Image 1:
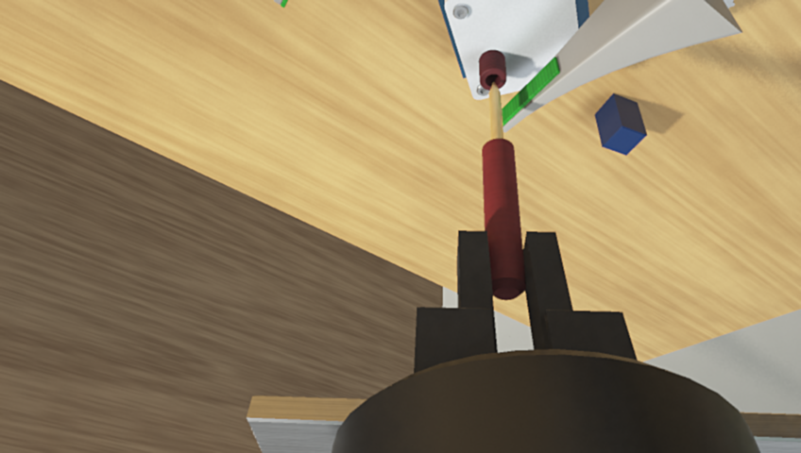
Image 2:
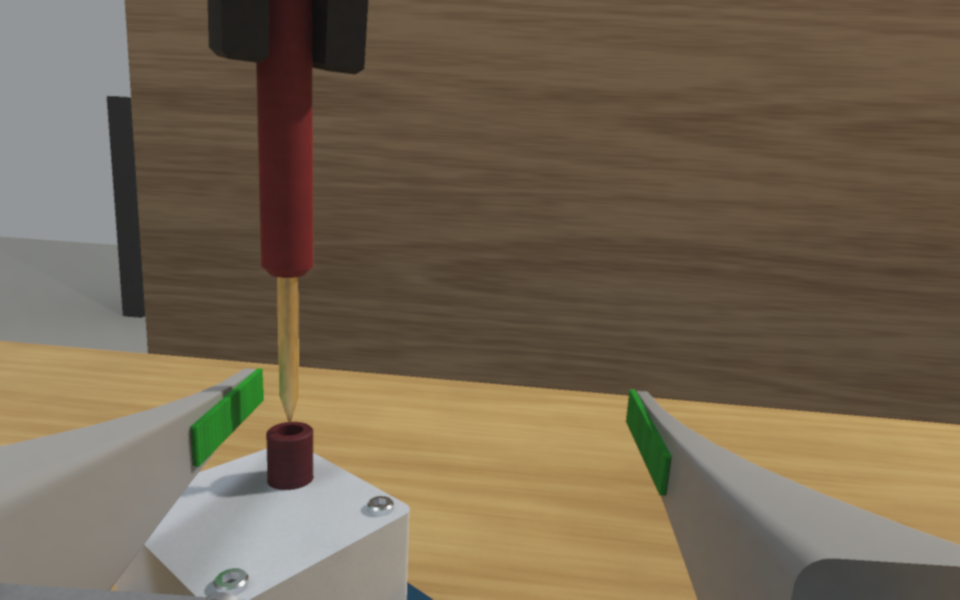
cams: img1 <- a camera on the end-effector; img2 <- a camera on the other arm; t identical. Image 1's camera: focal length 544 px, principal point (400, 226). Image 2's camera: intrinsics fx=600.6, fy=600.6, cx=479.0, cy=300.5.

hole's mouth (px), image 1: (493, 80)
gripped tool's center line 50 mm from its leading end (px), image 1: (499, 175)
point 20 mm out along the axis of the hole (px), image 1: (495, 113)

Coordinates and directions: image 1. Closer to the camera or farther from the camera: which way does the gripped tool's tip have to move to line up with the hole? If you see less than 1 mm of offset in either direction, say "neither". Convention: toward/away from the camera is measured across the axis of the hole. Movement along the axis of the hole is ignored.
neither
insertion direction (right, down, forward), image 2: [-0.05, 0.98, 0.21]
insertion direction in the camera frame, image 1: [0.07, -0.79, 0.61]
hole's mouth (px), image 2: (290, 430)
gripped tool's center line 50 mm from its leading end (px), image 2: (286, 211)
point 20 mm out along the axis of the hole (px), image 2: (288, 350)

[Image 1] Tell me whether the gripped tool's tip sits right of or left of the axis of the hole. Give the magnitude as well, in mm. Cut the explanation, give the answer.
0 mm

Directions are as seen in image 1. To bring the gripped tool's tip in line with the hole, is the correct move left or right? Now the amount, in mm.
0 mm
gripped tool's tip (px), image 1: (494, 82)
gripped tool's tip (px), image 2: (289, 422)
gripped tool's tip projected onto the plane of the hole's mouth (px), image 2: (289, 431)
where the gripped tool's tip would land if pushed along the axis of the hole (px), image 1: (493, 79)
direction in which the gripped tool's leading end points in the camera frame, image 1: [0.07, -0.79, 0.61]
